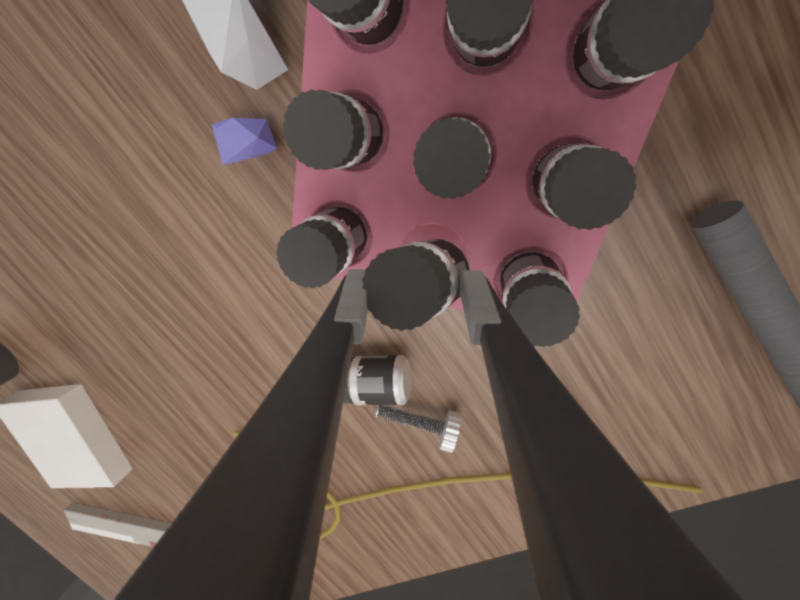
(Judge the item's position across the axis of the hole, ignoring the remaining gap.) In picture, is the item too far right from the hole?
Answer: Yes
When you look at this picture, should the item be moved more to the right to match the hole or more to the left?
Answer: left
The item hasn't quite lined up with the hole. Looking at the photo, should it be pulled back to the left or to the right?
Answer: It should be pulled back to the left.
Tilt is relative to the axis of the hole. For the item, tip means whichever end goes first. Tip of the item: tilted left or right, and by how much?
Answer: Right by 13°
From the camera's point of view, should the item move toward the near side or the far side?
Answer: Toward the far side.
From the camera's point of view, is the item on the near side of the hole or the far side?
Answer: The near side.
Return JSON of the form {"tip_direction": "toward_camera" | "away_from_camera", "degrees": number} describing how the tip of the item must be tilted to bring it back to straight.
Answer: {"tip_direction": "toward_camera", "degrees": 7}
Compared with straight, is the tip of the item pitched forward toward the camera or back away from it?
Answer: The tip is pitched back away from the camera.
